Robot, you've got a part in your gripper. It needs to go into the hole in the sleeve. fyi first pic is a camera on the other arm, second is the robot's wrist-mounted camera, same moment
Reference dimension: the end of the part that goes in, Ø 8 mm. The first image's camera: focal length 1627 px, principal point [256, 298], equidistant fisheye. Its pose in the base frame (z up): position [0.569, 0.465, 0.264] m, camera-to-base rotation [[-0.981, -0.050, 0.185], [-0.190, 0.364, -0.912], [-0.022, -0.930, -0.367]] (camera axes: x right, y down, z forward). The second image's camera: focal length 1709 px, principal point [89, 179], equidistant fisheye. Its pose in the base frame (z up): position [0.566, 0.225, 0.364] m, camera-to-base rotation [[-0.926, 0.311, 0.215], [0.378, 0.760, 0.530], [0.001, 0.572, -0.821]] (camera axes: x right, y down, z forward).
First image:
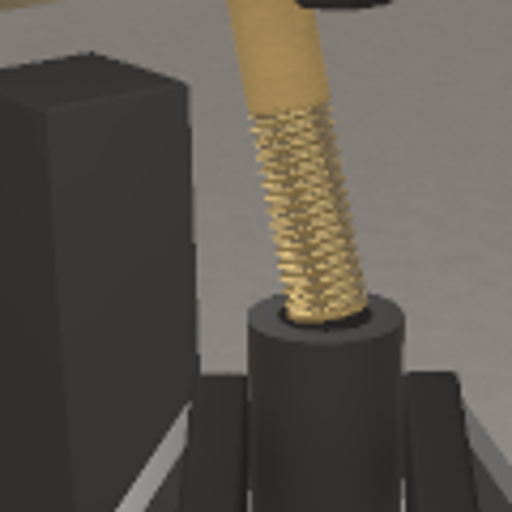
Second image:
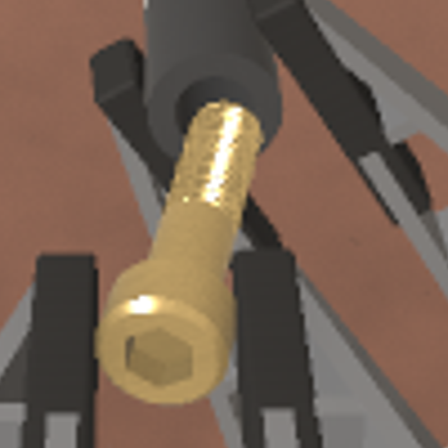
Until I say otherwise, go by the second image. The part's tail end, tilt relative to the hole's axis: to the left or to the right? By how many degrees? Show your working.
Tip at [226, 130]
30 mm back along its center line: [179, 292]
If it were straight, that would be at [243, 296]
The difference has a component of 63.1 px to the left
At about 10.51 px/mm, that's 63.1 / 10.51 = 6.0 mm
Its tail end leans asin(6.0 / 30) = 12° that way, so its tip points to the right
So: 12 degrees left
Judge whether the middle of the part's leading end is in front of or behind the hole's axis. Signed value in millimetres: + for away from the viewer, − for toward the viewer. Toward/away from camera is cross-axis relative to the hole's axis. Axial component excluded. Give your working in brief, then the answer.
The second image: tip at [226, 130], hole at [215, 112]
The first image: tip at [328, 310], hole at [325, 314]
Let g be the gap along the axis, d the offset away from the second image's camera, and s the offset to the right in the second image
s ≈ 1.1 mm
In the second image it looks 2.1 mm out along the axis: 0.52 g + 0.86 d = 2.1
In the first image it looks 0.4 mm out along the axis: 0.94 g - 0.32 d - 0.14 s = 0.4
Solving: g = 1.2 mm, d = 1.7 mm
So: 1.7
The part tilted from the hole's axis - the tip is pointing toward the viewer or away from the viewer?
away
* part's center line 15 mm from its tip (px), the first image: [298, 154]
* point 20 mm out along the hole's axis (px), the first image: [324, 108]
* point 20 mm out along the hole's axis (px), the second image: [224, 215]
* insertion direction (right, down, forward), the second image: [0.01, -0.55, 0.84]
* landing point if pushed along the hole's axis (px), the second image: [226, 125]
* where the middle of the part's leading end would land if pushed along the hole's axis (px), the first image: [328, 322]
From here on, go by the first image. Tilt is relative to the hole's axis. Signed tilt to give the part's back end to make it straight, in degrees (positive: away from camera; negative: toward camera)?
-6°
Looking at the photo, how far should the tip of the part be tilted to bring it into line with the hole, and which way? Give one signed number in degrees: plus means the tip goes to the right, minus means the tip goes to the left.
-10°
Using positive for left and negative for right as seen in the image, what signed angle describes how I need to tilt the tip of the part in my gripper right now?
10°
